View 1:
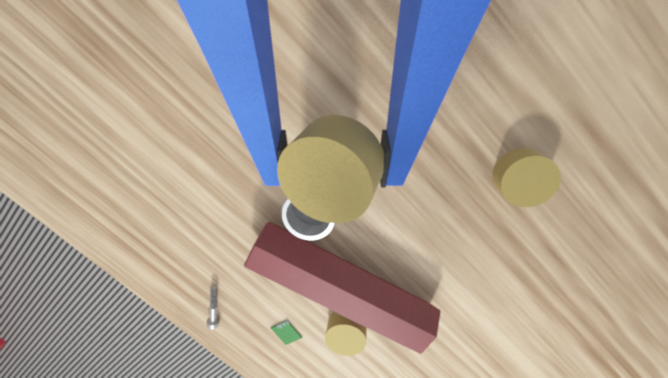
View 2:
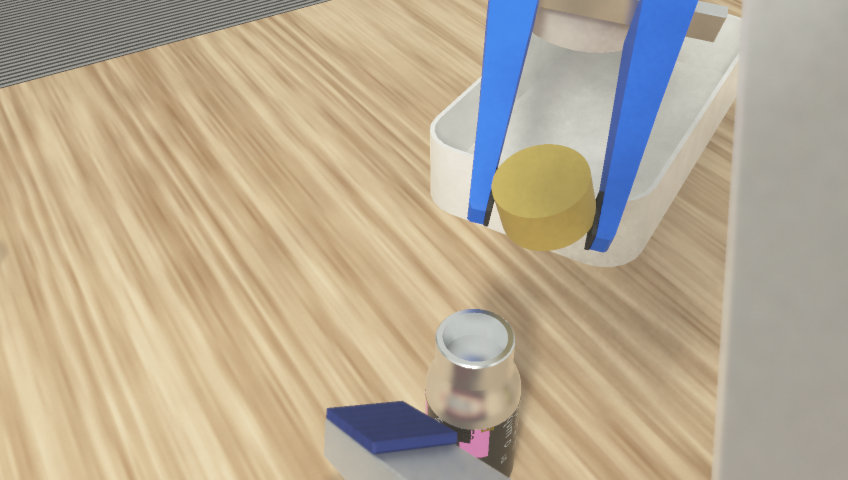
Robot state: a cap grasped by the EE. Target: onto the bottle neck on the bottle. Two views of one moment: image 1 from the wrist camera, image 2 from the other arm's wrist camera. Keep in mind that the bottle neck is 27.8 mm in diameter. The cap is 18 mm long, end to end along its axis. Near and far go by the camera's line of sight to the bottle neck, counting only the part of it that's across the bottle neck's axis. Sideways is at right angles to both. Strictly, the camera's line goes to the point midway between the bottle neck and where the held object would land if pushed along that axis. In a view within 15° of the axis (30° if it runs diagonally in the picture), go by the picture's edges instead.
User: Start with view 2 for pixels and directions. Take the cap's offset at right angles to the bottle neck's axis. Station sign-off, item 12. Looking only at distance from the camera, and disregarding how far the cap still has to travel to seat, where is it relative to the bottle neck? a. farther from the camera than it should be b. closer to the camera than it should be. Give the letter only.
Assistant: a
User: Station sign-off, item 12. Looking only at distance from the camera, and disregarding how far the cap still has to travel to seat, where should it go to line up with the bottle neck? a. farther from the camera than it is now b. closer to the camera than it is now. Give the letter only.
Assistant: b
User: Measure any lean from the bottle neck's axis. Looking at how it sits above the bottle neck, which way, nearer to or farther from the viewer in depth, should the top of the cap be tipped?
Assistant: Away from the viewer
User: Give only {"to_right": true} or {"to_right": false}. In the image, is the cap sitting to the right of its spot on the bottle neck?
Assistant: {"to_right": true}
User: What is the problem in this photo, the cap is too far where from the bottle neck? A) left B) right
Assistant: B
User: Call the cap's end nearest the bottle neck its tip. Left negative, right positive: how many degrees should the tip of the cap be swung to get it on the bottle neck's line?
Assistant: -14°
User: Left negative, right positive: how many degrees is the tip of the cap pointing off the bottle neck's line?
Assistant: 14°
